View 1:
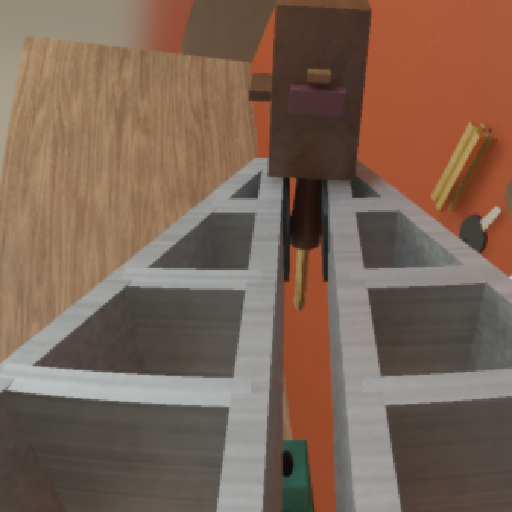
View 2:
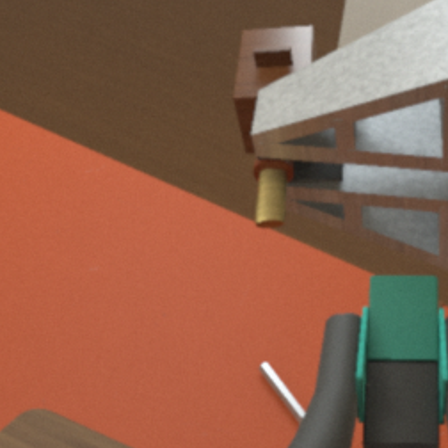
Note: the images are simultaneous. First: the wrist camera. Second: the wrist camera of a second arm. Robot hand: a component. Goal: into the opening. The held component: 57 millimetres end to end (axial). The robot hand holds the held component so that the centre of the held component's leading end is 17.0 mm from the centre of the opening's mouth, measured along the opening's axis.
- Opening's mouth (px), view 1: (286, 463)
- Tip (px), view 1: (299, 301)
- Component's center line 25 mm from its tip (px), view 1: (308, 185)
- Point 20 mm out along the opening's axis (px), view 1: (275, 397)
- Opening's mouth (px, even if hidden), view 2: (403, 288)
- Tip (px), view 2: (269, 224)
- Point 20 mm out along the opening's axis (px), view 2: (405, 196)
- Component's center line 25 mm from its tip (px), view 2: (275, 140)
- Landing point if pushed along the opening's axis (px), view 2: (258, 301)
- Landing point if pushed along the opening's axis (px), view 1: (305, 361)
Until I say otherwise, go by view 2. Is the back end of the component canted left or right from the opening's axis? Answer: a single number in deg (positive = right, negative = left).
-3
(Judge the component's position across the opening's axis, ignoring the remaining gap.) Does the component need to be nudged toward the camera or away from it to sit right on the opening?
Toward it
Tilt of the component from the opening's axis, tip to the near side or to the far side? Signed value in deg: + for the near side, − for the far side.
+8
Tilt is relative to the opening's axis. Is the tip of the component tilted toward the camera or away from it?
toward
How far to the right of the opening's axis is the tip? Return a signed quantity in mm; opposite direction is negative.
-23.6
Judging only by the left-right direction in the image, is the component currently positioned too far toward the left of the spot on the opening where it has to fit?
Yes
